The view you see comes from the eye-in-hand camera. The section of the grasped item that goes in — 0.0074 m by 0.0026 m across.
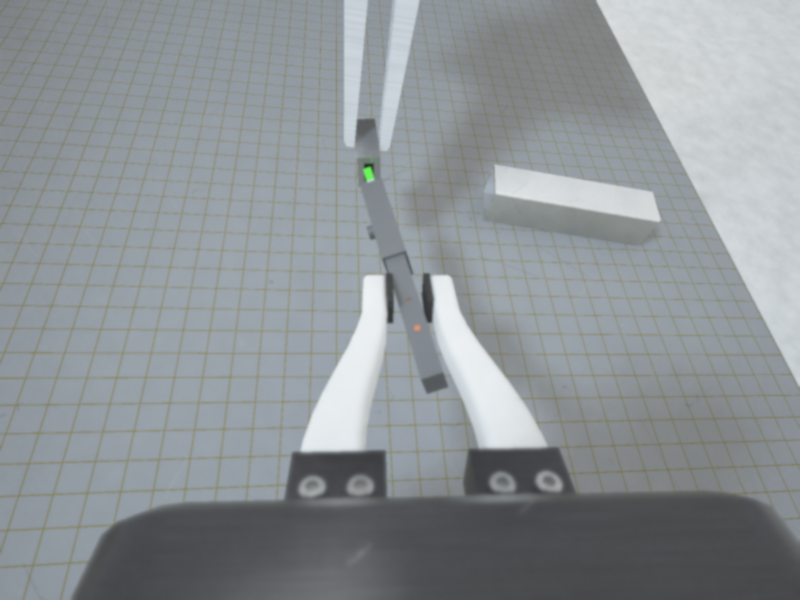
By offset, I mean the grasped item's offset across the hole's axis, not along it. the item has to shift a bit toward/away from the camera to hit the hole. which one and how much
away, 2.7 mm
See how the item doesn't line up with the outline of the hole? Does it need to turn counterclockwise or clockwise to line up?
clockwise
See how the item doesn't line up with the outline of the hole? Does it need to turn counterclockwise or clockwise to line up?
clockwise
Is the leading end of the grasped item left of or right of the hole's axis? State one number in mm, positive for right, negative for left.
0.0
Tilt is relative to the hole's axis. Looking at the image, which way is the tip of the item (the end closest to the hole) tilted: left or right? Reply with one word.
left
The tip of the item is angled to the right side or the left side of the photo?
It is angled to the left side.
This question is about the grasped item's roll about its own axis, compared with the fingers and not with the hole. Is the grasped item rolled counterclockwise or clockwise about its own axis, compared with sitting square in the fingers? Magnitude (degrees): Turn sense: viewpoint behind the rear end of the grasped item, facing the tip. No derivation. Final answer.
15° counterclockwise
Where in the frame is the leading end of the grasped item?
(369, 175)
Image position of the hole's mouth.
(369, 172)
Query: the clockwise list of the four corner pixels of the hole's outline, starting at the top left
(364, 163), (373, 163), (374, 181), (364, 181)
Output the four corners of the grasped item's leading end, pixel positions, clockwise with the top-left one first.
(363, 168), (370, 166), (375, 181), (368, 184)
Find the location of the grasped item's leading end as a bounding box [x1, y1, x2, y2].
[363, 166, 375, 184]
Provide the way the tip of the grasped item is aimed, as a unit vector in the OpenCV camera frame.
[-0.24, -0.78, 0.57]
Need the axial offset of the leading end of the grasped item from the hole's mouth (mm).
4.8
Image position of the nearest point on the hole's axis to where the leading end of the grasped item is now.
(370, 181)
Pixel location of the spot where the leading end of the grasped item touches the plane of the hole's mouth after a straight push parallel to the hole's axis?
(368, 166)
